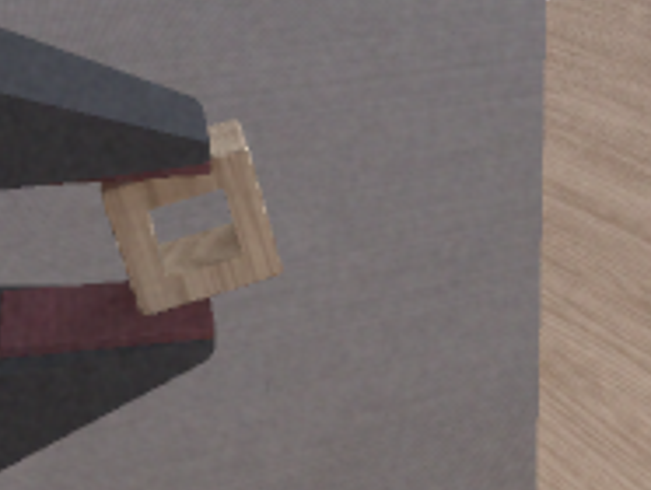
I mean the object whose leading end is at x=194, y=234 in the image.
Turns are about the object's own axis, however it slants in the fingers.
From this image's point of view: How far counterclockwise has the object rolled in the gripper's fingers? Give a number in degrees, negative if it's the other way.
+14
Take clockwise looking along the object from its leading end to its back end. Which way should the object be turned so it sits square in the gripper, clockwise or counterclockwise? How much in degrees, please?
14 deg clockwise
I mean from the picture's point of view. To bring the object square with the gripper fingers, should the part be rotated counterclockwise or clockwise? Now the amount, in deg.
14 deg clockwise
